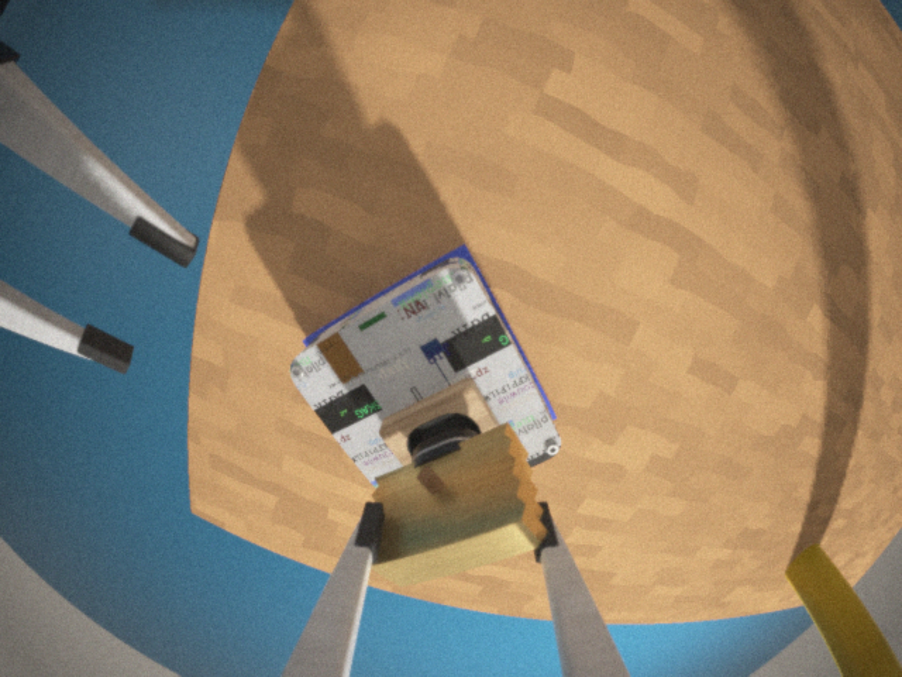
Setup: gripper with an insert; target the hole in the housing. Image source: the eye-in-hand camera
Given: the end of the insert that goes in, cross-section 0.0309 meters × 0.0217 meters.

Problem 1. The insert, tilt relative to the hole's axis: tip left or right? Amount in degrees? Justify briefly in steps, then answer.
Tip at [449, 451]
30 mm back along its center line: [451, 512]
If it were straight, that would be at [447, 502]
The difference has a component of 4.7 px right
At about 2.96 px/mm, that's 4.7 / 2.96 = 1.6 mm
Its back end leans asin(1.6 / 30) = 3° that way, so its tip points left
=> left, 3°
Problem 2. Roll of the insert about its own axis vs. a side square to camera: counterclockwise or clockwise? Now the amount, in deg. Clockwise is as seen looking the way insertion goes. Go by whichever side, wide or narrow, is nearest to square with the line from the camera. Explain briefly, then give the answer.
Across its tip, its midline runs from [418, 464] to [481, 437]
Square to the camera, that would run from [412, 452] to [485, 450]
So it's rolled about 29° counterclockwise
=> counterclockwise, 29°
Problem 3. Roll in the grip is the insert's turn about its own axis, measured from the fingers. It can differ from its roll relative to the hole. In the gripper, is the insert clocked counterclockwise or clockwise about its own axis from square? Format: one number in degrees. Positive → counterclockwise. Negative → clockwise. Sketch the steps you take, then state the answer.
Across its tip, its midline runs from [418, 464] to [481, 437]
Square in the fingers, that would run from [412, 452] to [485, 450]
So it's rolled about 29° counterclockwise
=> 29
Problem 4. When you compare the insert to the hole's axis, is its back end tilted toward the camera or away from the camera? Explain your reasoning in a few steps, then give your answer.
If it were straight, the insert would be seen about 36° from end-on
It's seen about 45° from end-on
Its back end leans 45 - 36 = 9° away from the camera, so its tip points toward the camera
=> away
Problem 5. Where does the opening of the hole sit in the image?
[443, 441]
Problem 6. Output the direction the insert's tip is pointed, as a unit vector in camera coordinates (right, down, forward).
[-0.03, -0.48, 0.88]
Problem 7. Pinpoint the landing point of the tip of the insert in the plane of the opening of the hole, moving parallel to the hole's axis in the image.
[449, 441]
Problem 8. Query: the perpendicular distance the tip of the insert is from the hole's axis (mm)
2.3 mm
